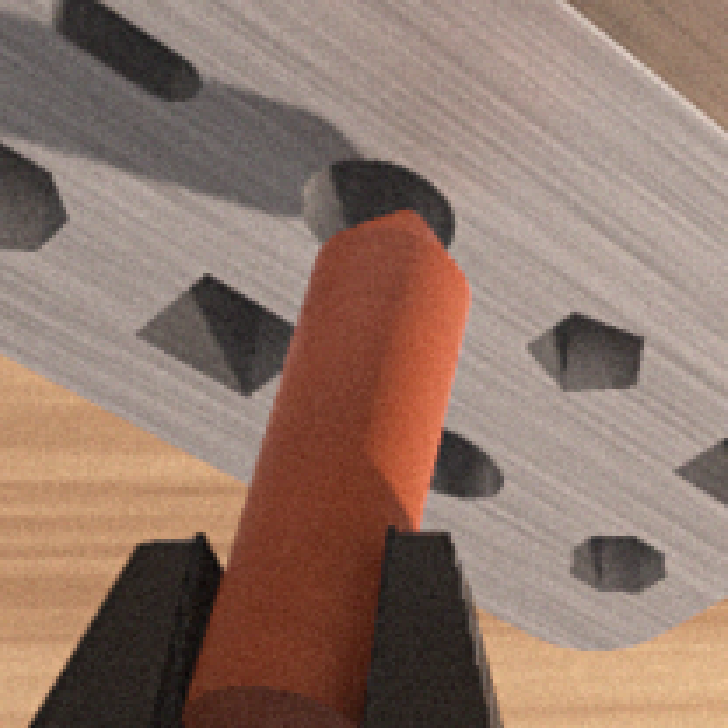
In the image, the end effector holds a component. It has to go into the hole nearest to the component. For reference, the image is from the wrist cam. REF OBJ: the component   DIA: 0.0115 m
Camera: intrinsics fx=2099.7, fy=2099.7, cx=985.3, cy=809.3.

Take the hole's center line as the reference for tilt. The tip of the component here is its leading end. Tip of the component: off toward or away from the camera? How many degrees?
Away, 2°

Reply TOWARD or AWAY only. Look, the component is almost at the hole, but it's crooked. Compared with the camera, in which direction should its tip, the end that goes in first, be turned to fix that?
TOWARD

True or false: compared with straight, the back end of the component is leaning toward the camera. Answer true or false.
true

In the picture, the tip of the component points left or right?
right

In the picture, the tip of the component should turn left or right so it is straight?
left

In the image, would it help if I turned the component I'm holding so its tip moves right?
No

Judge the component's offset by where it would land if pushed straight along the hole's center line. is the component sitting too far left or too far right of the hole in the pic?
too far right

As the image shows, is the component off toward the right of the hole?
Yes

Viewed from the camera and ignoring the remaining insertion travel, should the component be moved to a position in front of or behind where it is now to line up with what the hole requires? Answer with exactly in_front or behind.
behind

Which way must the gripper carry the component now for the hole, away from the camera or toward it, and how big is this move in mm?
Away from the camera, 2.2 mm.
